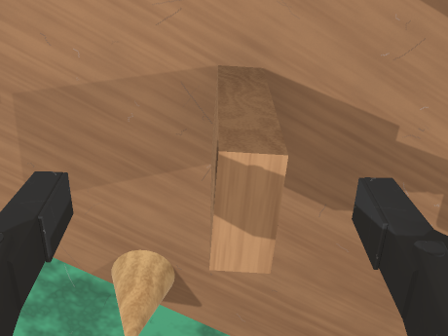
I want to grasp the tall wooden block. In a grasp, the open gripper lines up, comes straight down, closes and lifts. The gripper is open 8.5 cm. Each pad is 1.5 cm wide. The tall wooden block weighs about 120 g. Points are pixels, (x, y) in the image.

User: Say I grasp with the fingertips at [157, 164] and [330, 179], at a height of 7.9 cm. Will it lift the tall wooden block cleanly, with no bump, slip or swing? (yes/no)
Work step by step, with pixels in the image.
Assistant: Way in: clear.
The fingers overlap it by 2.9 cm from their tips.
Width at the pads: 2.8 cm
Once gripped, the pads press on it head-on.
Weight: about 120 g
Center of mass: [240, 153], 0.4 cm horizontally from the middle of where it's gripped
The pads can hold that.
Answer: yes
